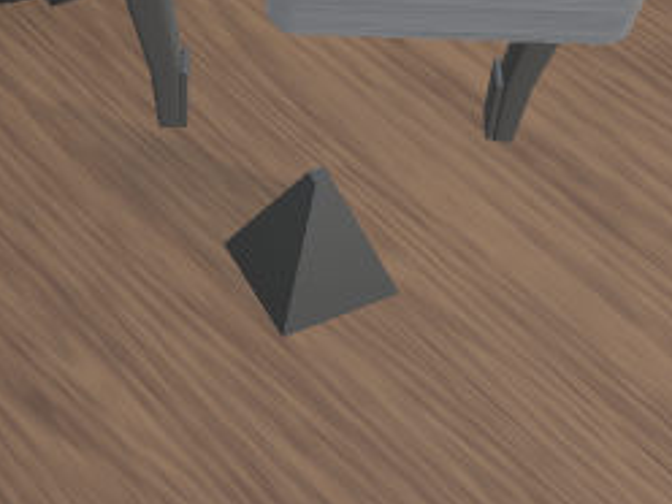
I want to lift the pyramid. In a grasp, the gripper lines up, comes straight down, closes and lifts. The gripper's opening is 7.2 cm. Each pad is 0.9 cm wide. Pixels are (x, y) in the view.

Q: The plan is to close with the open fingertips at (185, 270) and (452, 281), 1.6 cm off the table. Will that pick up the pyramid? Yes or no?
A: No
